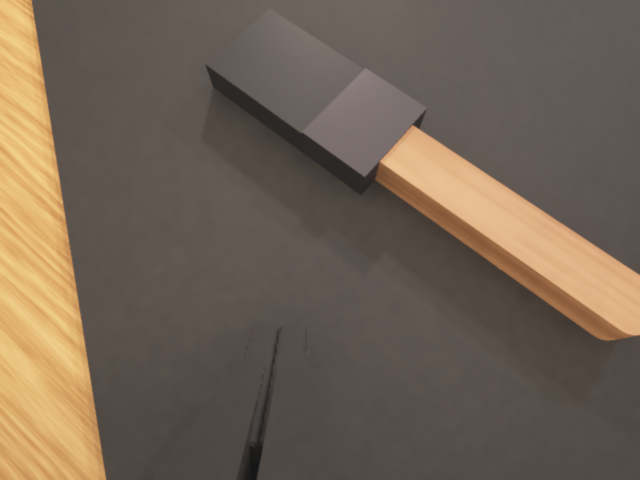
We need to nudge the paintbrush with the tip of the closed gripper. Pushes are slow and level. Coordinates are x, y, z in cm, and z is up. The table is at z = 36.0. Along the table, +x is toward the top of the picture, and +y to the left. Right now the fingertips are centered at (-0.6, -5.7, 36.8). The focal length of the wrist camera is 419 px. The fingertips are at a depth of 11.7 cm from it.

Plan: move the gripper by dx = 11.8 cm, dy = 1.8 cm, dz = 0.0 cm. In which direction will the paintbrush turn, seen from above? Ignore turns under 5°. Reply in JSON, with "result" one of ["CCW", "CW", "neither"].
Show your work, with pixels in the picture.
The push goes from (280, 354) to (242, 30).
In the picture, it goes mostly up.
The center of mass is at (391, 151). Projected to the push's height, it's at (392, 147).
The push's line passes left of the center of mass.
Pushing up, left of the center of mass, turns it clockwise.
Answer: {"result": "CW"}

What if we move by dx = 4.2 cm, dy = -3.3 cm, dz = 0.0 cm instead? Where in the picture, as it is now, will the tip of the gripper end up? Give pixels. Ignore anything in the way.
(388, 214)
